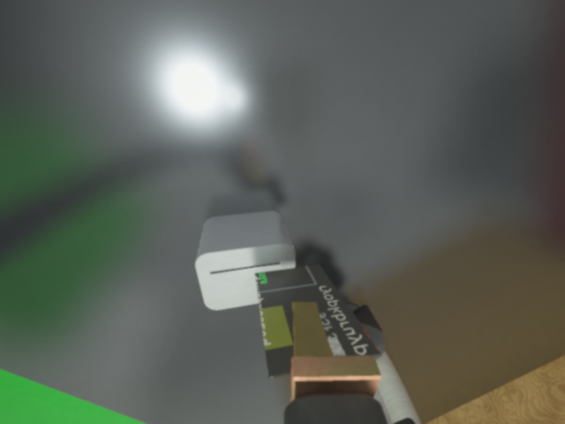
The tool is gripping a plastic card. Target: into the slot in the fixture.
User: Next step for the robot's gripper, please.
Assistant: Swing the plastic card's back end 10° further from the camera, pivoting on its leading end. Shift the plastic card 32.4 mm to the left and 8.0 mm nearer to the camera. Then guide it straight in.

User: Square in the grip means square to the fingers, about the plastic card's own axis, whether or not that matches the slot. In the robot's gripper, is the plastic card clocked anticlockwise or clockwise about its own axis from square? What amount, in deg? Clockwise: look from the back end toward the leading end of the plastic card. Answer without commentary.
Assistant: 0°

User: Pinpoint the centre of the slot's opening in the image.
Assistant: (246, 268)

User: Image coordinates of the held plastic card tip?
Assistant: (287, 268)

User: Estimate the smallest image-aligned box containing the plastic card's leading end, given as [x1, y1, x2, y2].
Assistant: [256, 264, 317, 273]

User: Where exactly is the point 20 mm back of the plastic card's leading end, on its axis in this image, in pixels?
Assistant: (293, 282)

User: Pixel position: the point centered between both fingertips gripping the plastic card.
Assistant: (303, 307)

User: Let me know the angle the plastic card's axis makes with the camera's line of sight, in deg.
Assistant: 33

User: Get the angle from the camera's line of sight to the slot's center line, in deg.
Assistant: 40

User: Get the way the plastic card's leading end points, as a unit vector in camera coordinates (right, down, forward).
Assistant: [-0.19, -0.28, 0.94]

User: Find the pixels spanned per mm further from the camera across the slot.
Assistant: 1.0

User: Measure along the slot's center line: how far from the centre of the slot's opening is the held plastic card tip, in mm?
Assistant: 2.8 mm

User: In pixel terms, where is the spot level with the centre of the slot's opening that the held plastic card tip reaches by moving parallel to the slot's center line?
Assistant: (287, 266)

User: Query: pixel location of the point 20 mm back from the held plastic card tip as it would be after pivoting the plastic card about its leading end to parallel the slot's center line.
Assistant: (293, 286)
